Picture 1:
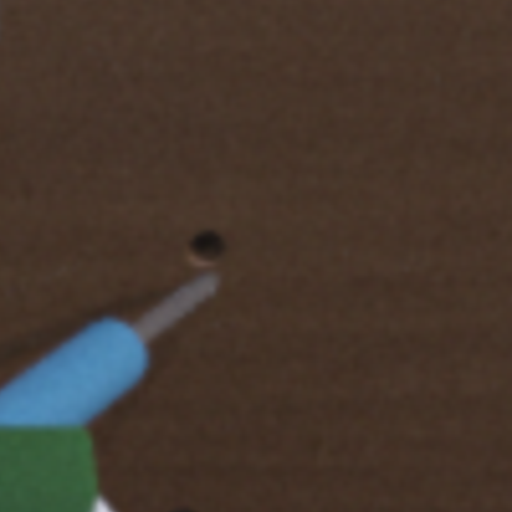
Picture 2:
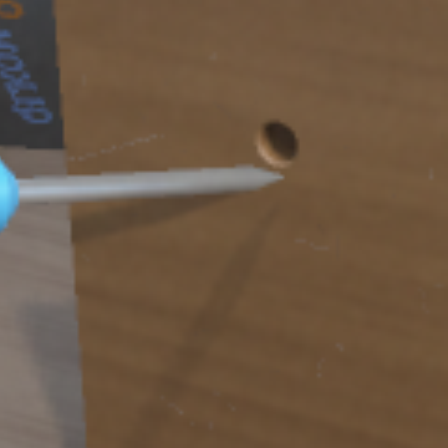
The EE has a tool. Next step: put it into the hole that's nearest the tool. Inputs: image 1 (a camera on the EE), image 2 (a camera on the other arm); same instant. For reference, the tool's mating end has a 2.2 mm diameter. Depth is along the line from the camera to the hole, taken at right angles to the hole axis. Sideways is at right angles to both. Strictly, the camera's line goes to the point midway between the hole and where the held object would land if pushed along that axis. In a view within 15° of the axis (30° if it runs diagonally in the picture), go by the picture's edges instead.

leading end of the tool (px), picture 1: [217, 275]
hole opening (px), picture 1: [207, 249]
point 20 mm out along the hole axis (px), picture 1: [236, 355]
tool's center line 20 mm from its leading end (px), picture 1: [146, 328]
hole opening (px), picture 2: [277, 144]
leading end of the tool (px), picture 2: [282, 176]
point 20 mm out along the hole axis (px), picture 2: [162, 239]
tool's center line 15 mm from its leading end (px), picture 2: [136, 185]
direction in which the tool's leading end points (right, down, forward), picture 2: [0.84, -0.10, 0.54]
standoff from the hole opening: 1.2 mm
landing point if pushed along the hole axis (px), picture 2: [288, 171]
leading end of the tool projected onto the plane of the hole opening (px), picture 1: [215, 269]
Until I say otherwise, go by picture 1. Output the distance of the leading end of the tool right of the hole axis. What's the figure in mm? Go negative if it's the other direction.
+0.3
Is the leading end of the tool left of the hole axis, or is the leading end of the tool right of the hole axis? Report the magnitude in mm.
0.3 mm right
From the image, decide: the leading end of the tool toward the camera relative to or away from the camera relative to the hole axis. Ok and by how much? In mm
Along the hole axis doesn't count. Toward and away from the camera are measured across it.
2.7 mm away
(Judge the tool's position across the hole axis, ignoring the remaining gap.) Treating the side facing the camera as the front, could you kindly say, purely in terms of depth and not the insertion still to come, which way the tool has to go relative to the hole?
Toward the front
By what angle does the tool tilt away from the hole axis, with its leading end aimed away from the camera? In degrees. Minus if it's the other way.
+22
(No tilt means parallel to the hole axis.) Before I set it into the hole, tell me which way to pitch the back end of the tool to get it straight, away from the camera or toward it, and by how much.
Away from the camera by 22°
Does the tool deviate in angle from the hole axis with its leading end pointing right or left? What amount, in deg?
23 deg right
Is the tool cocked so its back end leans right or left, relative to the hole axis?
left
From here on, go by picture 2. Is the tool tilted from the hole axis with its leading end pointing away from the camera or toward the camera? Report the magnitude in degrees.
12 deg toward
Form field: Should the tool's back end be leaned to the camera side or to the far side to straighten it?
The back end should be leaned 12° to the camera side.
